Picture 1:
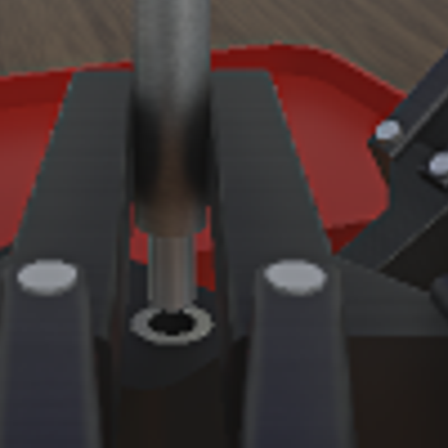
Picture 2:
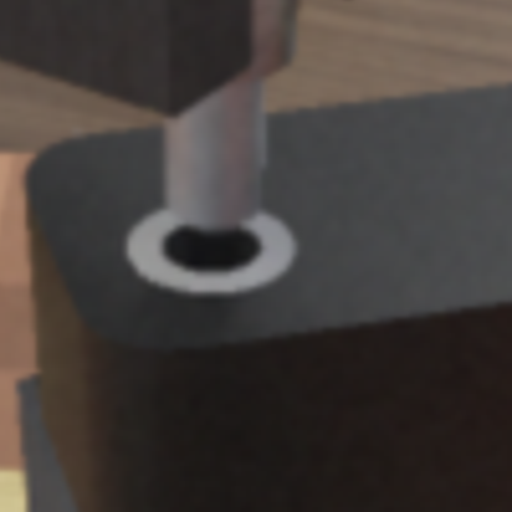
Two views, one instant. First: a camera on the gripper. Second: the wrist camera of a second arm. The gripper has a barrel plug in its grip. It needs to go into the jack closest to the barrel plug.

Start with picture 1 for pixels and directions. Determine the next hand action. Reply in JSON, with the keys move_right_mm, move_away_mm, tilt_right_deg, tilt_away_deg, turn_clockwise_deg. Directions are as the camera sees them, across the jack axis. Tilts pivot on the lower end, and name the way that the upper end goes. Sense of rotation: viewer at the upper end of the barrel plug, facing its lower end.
{"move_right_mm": 0.1, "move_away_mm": -0.2, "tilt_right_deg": 0, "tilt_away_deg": -1, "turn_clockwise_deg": 0}
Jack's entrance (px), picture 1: (172, 323)
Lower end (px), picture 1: (171, 306)
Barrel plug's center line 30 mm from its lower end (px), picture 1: (171, 70)
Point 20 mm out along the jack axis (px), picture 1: (172, 170)
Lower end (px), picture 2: (214, 215)
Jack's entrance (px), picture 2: (211, 247)
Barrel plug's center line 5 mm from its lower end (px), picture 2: (214, 139)
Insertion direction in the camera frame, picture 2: [-0.06, 0.74, 0.67]
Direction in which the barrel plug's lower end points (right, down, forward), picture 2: [-0.08, 0.73, 0.68]
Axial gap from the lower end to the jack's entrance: 2 mm
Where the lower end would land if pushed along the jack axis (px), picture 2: (214, 247)
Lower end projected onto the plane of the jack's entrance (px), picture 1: (171, 322)
